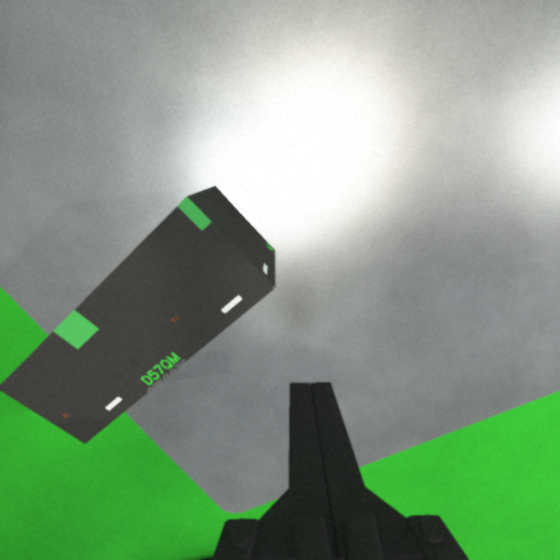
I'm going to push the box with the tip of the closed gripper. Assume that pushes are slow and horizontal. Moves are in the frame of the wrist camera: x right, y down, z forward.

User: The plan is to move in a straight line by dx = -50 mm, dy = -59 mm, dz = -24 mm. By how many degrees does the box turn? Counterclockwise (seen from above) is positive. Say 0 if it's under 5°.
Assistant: 45

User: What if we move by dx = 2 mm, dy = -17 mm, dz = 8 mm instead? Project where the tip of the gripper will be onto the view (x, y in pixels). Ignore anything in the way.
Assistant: (312, 345)

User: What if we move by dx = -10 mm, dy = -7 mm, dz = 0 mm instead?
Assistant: (283, 375)
